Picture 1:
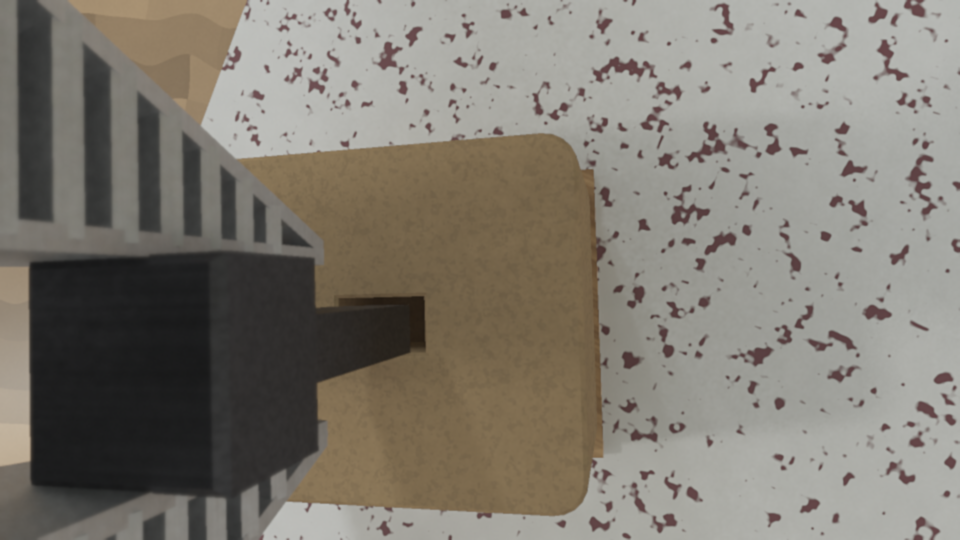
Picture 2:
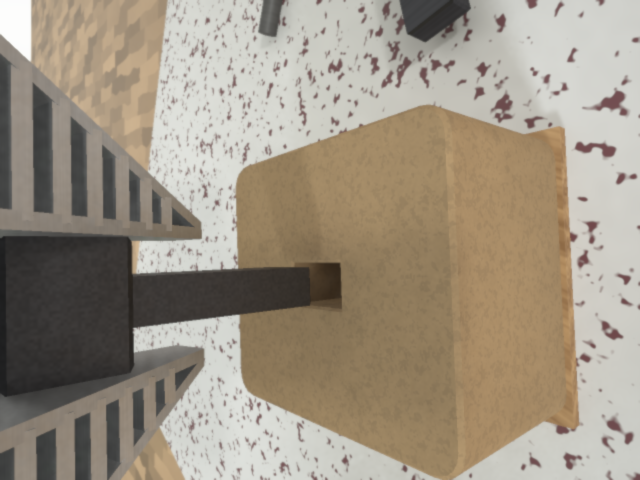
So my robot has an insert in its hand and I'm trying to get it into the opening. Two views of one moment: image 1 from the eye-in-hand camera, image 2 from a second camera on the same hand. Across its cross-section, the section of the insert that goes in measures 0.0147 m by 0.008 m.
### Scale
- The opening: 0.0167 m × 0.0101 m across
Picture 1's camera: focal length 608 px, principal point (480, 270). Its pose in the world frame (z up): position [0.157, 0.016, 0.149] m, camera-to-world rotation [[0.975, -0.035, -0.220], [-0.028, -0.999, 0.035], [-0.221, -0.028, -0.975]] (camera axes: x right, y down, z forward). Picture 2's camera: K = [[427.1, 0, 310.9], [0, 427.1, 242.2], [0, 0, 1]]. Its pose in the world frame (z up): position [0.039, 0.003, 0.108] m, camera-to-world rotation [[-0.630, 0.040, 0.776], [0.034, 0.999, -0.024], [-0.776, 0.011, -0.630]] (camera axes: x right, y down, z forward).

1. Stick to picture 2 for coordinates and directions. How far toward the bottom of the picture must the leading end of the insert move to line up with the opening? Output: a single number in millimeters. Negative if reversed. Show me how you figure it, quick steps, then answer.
Tip at (290, 284), opening at (314, 284)
Gap along the axis ≈ 6.2 mm
Pushed straight in, it lands at (312, 283)
Its miss has a component of 1.7 px toward the top of the picture
Scale that way ≈ 4.35 px/mm
Offset = 1.7 / 4.35 = 0.4 mm
Answer: 0.4
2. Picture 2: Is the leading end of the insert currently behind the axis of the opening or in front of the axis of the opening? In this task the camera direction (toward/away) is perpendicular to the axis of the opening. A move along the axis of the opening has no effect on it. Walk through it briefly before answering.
Picture 2: tip at (290, 284), opening at (314, 284)
Picture 1: tip at (370, 329), opening at (380, 324)
Let g be the gap along the axis, d the offset away from picture 2's camera, and s the offset downward in picture 2
s ≈ -0.4 mm
In picture 2 it looks 5.3 mm out along the axis: 0.77 g + 0.63 d = 5.3
In picture 1 it looks 1.7 mm out along the axis: 0.38 g - 0.92 d - 0.04 s = 1.7
Solving: g = 6.3 mm, d = 0.8 mm
Answer: behind
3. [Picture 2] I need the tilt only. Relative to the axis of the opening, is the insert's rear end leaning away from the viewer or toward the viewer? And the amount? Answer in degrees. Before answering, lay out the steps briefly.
Tip at (290, 284)
50 mm back along its center line: (20, 307)
If it were straight, that would be at (19, 309)
The difference has a component of 0.3 px toward the viewer
At about 0.67 px/mm, that's 0.3 / 0.67 = 0.4 mm
Its rear end leans asin(0.4 / 50) = 0° that way
Answer: 0 degrees
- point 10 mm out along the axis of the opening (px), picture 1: (357, 328)
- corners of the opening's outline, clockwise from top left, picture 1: (337, 298), (423, 295), (424, 352), (338, 353)
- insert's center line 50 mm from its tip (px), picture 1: (146, 369)
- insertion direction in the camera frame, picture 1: [0.22, 0.03, 0.97]
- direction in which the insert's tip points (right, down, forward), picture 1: [0.23, 0.02, 0.97]
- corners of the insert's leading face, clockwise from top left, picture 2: (273, 269), (309, 270), (310, 302), (274, 298)
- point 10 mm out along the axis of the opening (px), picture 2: (278, 287)
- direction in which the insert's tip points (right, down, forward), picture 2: [0.77, 0.00, 0.64]
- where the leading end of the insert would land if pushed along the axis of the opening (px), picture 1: (384, 326)
